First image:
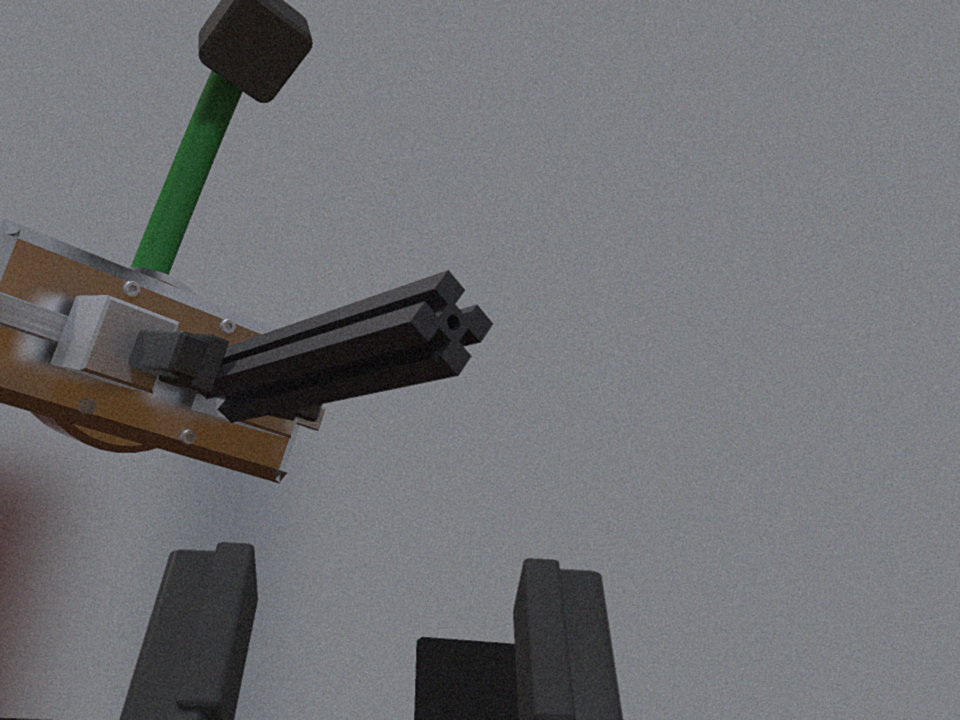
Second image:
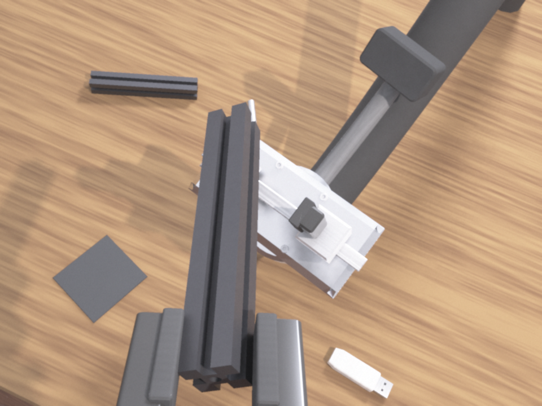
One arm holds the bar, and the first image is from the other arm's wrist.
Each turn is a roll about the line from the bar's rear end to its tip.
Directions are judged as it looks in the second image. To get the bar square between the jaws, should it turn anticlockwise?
No

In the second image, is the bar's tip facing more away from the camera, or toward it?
Away

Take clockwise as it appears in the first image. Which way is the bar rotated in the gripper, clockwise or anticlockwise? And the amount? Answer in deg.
Clockwise, 25.5 deg

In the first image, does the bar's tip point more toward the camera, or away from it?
Toward
